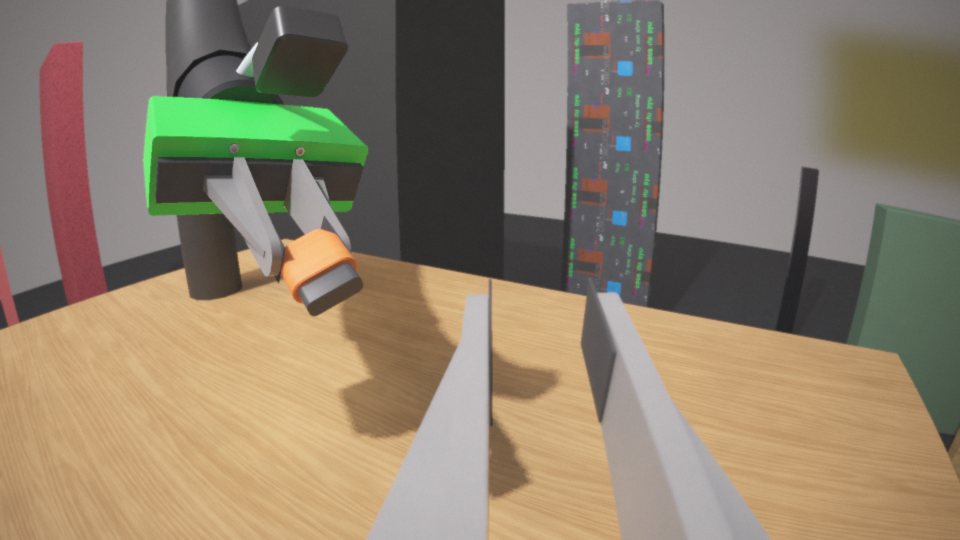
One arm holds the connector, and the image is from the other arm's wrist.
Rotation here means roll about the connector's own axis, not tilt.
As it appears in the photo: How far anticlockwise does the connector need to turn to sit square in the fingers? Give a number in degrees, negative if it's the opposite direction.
-31
